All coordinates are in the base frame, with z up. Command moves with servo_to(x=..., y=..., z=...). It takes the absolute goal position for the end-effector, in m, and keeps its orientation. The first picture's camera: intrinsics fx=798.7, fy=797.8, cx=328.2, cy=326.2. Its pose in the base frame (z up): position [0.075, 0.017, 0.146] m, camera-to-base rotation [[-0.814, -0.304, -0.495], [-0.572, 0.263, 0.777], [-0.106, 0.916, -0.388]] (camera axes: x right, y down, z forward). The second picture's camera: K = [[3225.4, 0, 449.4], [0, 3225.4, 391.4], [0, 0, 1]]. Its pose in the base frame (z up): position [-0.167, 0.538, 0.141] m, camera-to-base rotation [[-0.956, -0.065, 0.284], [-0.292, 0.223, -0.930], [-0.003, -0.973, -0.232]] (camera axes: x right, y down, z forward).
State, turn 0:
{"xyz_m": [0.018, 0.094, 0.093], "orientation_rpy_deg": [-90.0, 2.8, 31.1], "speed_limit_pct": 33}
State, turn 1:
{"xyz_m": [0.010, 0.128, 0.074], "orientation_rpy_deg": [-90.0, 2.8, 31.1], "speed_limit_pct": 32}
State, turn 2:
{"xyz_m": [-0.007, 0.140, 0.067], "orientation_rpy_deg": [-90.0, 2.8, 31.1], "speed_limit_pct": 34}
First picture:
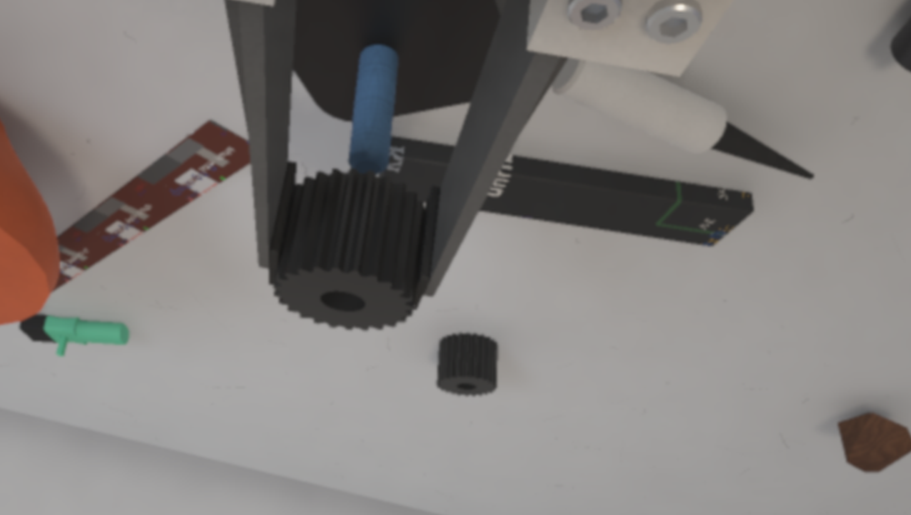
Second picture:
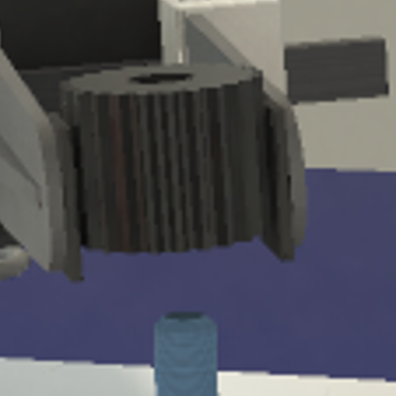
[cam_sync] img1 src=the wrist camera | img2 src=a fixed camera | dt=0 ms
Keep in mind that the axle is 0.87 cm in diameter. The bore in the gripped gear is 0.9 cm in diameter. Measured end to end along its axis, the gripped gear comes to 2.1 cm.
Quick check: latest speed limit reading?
34%

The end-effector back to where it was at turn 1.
servo_to(x=0.010, y=0.128, z=0.074)

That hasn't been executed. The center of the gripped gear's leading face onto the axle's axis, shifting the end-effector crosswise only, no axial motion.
servo_to(x=-0.009, y=0.141, z=0.067)
